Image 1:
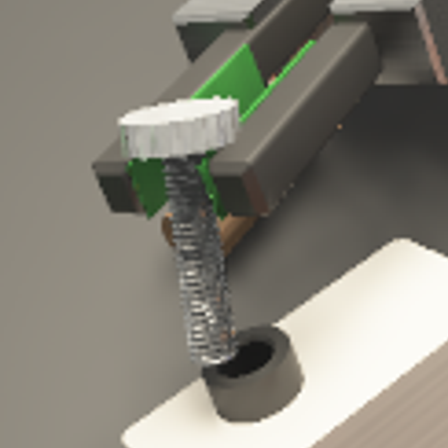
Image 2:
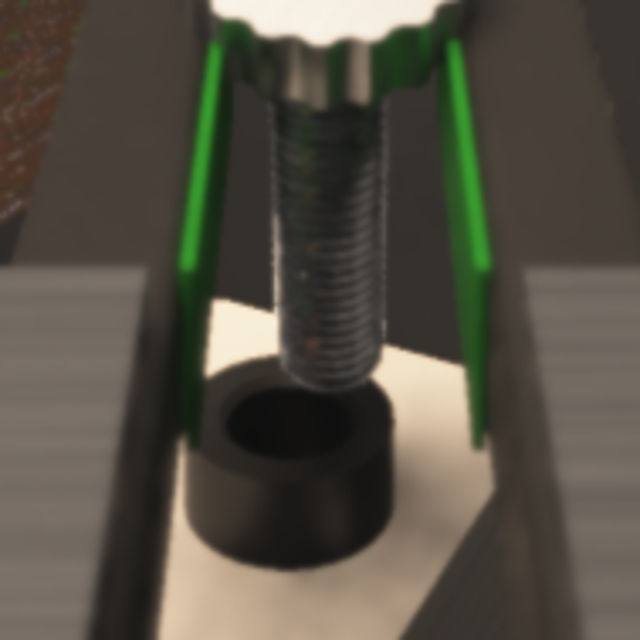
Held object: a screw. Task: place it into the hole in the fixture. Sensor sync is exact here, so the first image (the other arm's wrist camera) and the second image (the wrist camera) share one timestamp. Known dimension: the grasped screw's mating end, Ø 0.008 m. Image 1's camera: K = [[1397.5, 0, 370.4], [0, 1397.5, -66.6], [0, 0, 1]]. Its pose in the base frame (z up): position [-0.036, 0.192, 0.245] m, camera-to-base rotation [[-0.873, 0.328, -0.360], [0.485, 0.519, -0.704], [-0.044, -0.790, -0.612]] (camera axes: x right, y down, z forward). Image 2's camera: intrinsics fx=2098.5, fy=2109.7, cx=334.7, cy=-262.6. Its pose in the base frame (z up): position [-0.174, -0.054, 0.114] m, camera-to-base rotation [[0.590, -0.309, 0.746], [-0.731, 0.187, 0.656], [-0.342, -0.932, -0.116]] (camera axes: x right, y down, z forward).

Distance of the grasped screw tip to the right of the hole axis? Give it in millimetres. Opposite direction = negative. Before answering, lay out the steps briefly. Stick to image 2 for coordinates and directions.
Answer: Tip at (329, 351), hole at (289, 415)
Gap along the axis ≈ 2.8 mm
Pushed straight in, it lands at (329, 384)
Its miss has a component of 40.2 px to the right
Scale that way ≈ 13.66 px/mm
Offset = 40.2 / 13.66 = 2.9 mm
Final answer: 2.9
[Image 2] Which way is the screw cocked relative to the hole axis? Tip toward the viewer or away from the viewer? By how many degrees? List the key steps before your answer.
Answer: If it were straight, the screw would be seen about 56° from end-on
It's seen about 38° from end-on
Its back end leans 56 - 38 = 18° toward the viewer, so its tip points away from the viewer
Final answer: away, 18 deg
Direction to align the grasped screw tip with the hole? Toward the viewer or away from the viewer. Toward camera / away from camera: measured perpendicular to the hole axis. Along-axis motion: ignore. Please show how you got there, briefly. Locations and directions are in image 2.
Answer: Image 2: tip at (329, 351), hole at (289, 415)
Image 1: tip at (213, 356), hole at (245, 356)
Let g be the gap along the axis, d the offset away from image 2's camera, and s the offset to the right in image 2
s ≈ 2.9 mm
In image 2 it looks 4.4 mm out along the axis: 0.82 g + 0.58 d - 0.01 s = 4.4
In image 1 it looks 2.0 mm out along the axis: 0.84 g - 0.39 d + 0.38 s = 2.0
Solving: g = 2.8 mm, d = 3.7 mm
Final answer: toward
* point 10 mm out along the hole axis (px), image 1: (225, 306)
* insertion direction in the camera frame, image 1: [0.29, 0.90, 0.32]
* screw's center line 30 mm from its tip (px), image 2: (329, 56)
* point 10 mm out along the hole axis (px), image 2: (289, 293)
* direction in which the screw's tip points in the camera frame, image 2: [0.00, 0.81, 0.59]
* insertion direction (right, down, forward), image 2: [-0.01, 0.95, 0.30]
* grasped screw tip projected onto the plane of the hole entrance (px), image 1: (219, 370)
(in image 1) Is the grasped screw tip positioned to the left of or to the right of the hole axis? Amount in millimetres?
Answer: left, 4.7 mm
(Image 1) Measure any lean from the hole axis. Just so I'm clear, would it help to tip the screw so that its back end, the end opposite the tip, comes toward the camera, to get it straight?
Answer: Yes
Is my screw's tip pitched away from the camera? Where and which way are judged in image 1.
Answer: No.
